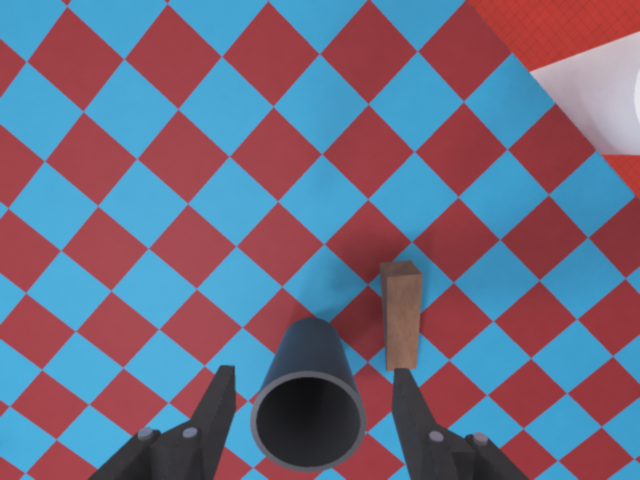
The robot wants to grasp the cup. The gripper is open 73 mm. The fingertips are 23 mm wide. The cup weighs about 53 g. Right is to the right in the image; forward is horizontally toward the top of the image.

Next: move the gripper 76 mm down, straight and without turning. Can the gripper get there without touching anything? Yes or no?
Yes

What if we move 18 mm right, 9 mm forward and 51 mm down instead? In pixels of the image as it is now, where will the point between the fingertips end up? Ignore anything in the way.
[346, 323]

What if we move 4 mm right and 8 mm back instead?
[322, 404]

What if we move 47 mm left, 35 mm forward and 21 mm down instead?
[220, 300]

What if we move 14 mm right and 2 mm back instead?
[344, 393]
